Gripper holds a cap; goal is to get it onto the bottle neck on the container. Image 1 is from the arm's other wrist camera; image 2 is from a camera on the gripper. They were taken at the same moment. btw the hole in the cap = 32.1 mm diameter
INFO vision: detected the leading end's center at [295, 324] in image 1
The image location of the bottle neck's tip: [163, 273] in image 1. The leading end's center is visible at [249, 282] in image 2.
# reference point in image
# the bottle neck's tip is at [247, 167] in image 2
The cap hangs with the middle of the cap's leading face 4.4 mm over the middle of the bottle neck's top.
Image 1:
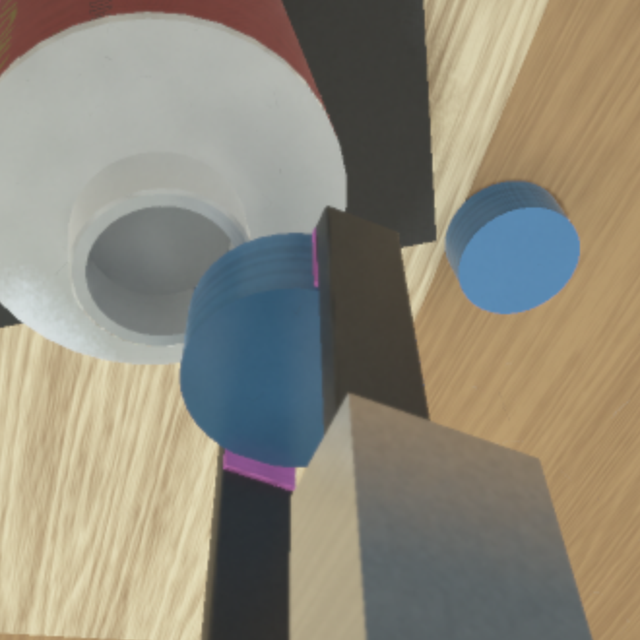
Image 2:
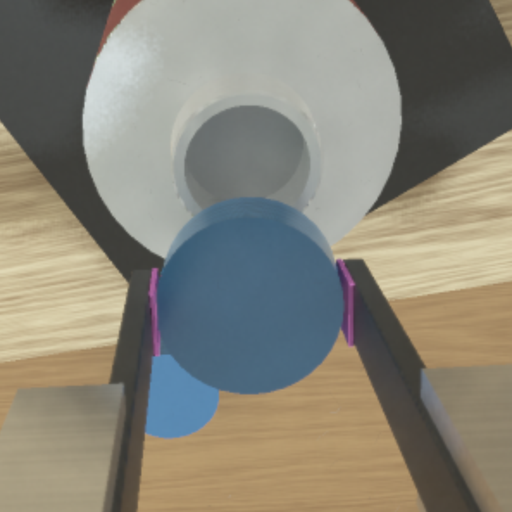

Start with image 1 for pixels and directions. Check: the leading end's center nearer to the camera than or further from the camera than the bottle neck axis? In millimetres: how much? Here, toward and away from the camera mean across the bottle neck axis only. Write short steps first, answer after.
Image 1: leading end at [295, 324], bottle neck at [163, 273]
Image 2: leading end at [249, 282], bottle neck at [247, 167]
Let g be the gap along the axis, d the offset away from image 1's camera, and s the offset to the right in image 1
s ≈ 19.8 mm
In image 1 it looks 10.3 mm out along the axis: 0.54 g + 0.84 d - 0.09 s = 10.3
In image 2 it looks -3.3 mm across the axis (right is positive): -0.93 d + 0.37 s = -3.3
Solving: g = 4.6 mm, d = 11.4 mm
So: further, 11.4 mm
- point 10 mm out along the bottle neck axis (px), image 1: [166, 309]
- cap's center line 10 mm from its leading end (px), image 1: [294, 361]
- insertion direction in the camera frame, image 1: [-0.15, -0.63, 0.76]
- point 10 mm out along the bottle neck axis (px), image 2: [250, 186]
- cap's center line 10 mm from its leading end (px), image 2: [249, 299]
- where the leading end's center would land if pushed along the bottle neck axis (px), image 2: [248, 272]
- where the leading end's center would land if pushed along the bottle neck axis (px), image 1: [291, 309]
